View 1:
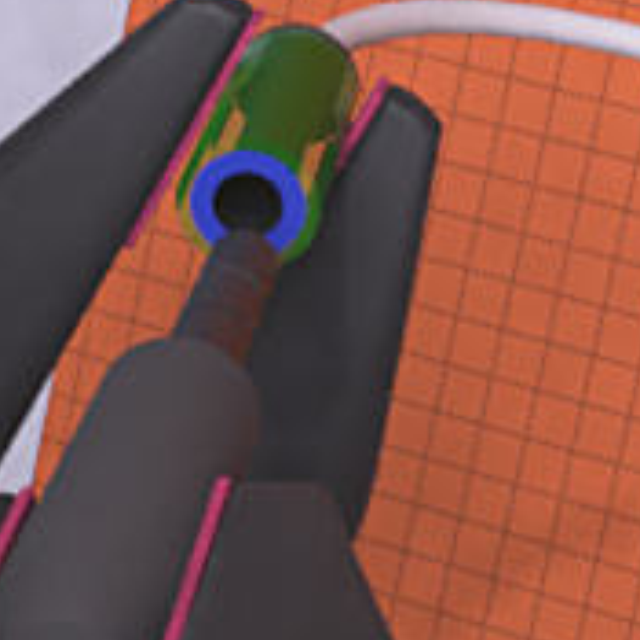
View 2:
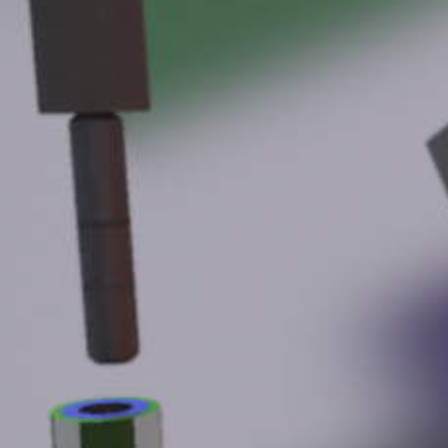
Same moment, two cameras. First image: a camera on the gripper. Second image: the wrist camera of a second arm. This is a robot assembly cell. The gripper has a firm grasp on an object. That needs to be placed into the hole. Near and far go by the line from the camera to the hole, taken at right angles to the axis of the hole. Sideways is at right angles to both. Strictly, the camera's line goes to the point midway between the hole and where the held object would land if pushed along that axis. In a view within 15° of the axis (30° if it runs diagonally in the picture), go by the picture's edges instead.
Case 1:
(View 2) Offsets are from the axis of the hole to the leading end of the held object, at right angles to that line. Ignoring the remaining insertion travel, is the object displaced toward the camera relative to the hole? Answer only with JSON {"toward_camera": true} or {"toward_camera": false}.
{"toward_camera": true}

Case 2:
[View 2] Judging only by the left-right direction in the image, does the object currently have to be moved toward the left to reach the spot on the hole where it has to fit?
Yes
